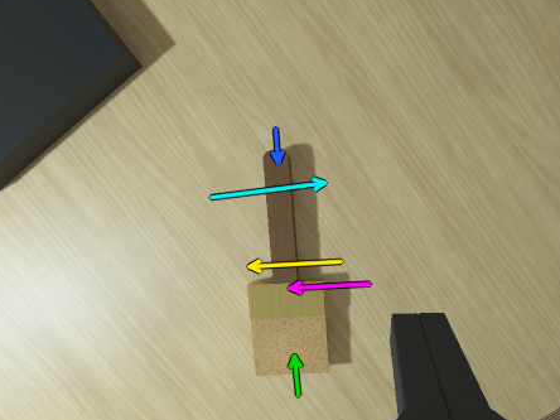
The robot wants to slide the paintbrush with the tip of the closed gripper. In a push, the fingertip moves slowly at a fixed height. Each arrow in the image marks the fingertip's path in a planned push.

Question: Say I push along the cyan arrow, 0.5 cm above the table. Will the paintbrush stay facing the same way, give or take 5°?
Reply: No.
